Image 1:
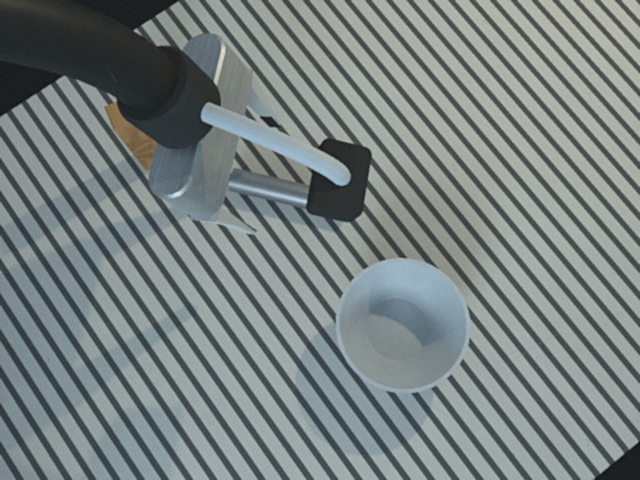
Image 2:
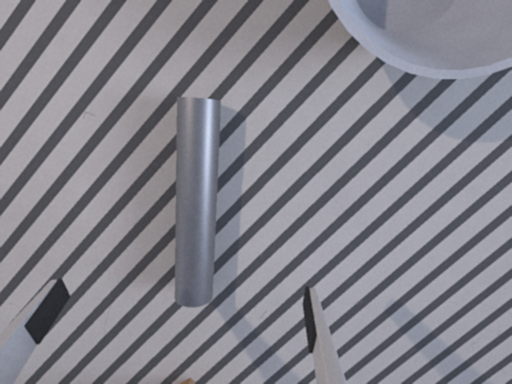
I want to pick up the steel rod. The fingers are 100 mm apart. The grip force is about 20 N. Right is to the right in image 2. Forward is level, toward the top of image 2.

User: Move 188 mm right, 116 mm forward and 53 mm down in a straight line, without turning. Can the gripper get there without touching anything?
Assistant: No
